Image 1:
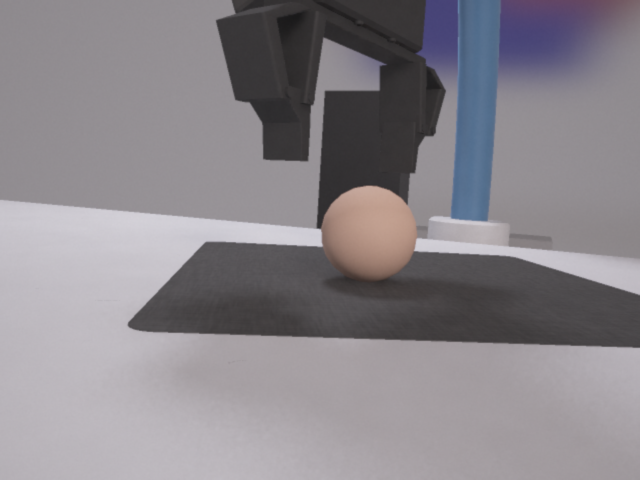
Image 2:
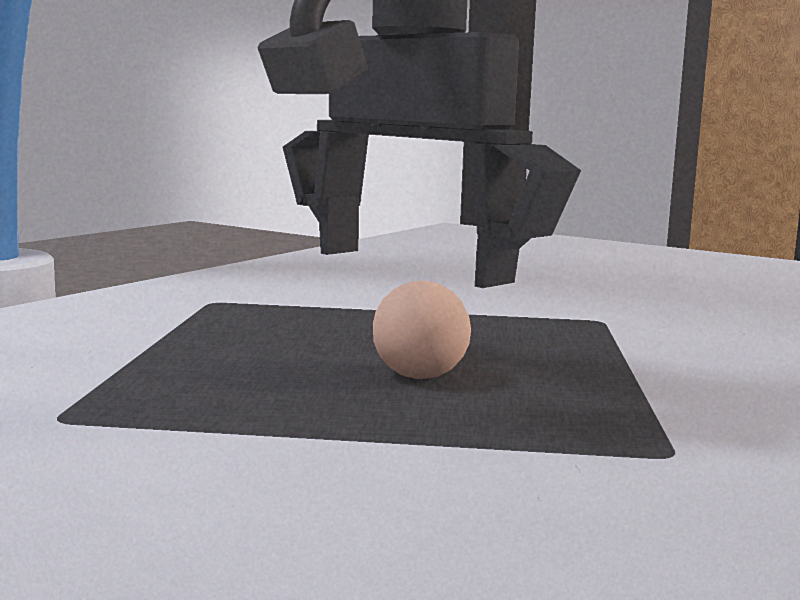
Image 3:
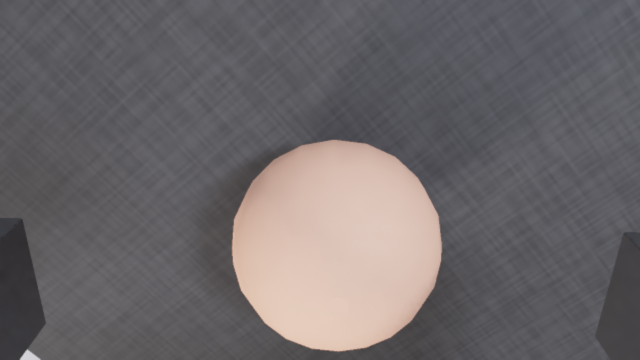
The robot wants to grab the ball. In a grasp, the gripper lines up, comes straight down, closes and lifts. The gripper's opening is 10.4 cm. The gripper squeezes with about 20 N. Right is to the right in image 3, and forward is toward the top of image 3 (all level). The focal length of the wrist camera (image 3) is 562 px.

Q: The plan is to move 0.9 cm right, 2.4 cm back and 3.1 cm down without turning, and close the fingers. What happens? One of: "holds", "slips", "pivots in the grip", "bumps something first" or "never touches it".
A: holds
